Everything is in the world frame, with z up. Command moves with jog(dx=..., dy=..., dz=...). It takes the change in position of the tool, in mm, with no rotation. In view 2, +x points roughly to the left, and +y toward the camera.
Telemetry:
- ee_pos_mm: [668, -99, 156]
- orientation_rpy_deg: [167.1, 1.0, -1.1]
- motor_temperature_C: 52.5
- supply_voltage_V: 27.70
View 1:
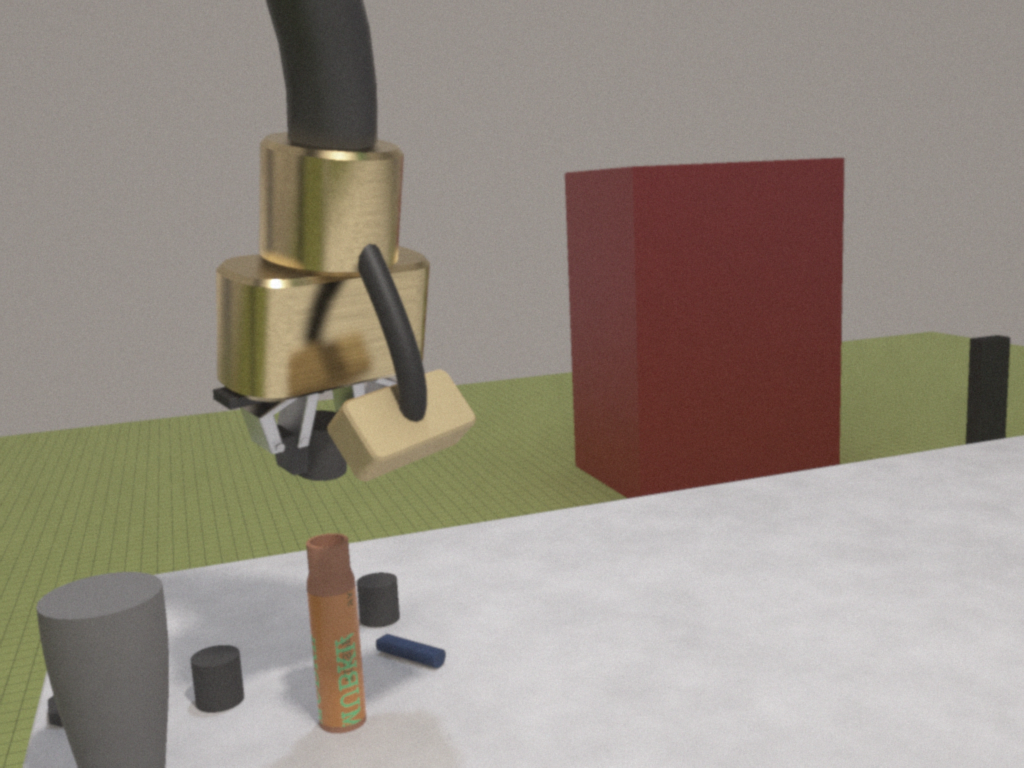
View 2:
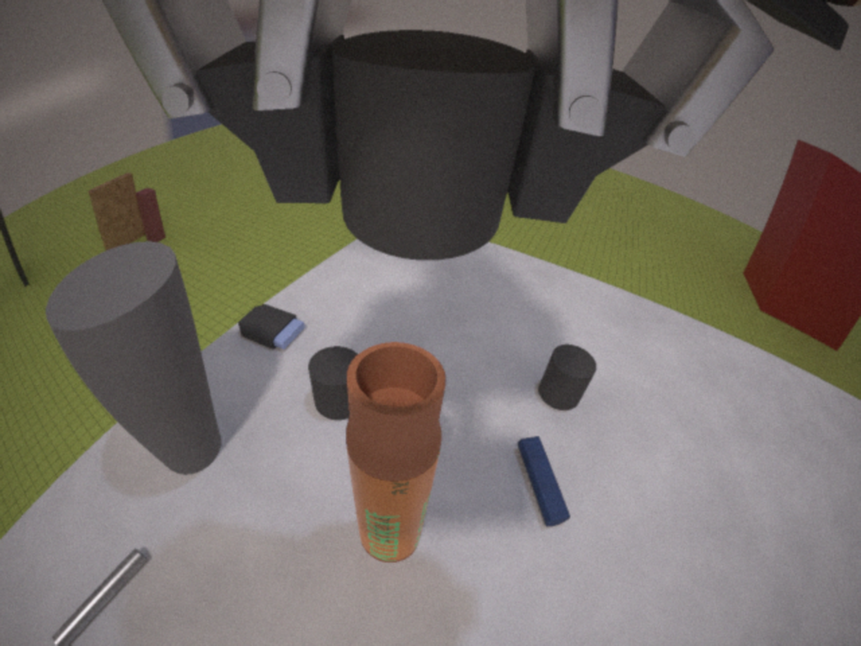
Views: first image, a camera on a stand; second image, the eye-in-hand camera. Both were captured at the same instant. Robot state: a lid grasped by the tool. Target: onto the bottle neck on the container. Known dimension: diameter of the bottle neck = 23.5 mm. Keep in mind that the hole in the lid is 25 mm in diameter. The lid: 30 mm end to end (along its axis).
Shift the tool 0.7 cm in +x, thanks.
jog(dx=7, dy=0, dz=0)
